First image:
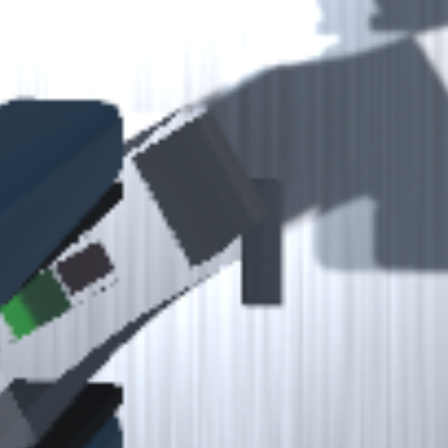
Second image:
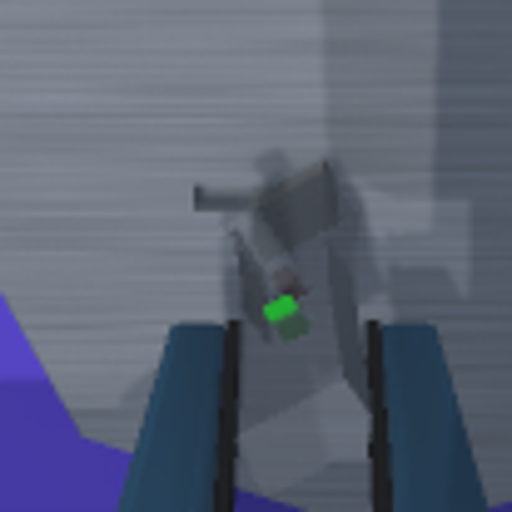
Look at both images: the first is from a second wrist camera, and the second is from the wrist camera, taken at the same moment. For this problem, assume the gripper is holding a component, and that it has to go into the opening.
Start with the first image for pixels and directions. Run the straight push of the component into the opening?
Not yet. Tilt the component's rear end 3.6° right, pivoting on its tip. Turn it 31.3° clockwise, as seen from its rear end. Move the component 2 mm right and 6 mm down in the image. Then push it straight in.
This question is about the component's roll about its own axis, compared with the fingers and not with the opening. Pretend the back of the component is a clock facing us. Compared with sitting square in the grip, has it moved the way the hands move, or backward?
It has moved backward, 31.3°.
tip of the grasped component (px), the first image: (226, 168)
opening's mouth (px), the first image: (262, 242)
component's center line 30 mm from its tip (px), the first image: (58, 290)
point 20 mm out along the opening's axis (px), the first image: (182, 336)
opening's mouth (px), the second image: (238, 198)
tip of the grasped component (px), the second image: (293, 186)
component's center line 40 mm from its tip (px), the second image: (303, 402)
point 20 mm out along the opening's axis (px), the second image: (231, 306)
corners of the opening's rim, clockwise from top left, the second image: (192, 185), (283, 185), (283, 212), (193, 212)
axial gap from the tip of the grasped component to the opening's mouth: 1 mm
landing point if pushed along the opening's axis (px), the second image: (293, 179)
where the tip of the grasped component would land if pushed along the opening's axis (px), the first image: (231, 163)
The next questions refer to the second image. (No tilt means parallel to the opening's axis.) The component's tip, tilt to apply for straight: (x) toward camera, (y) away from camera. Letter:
x
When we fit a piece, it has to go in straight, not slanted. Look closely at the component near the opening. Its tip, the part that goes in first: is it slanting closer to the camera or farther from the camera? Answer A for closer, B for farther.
B
